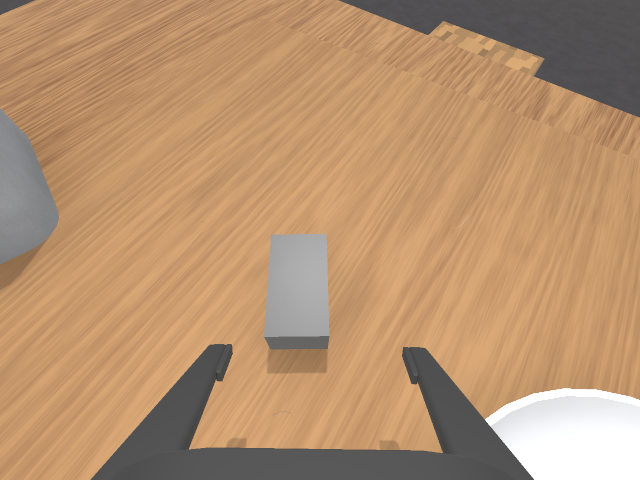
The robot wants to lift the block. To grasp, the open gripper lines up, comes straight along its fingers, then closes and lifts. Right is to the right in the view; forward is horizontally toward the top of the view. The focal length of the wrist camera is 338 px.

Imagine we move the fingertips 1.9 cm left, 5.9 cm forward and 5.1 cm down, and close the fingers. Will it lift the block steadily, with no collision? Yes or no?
Yes

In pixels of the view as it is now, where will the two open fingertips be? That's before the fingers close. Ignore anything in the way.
(232, 265) and (339, 267)
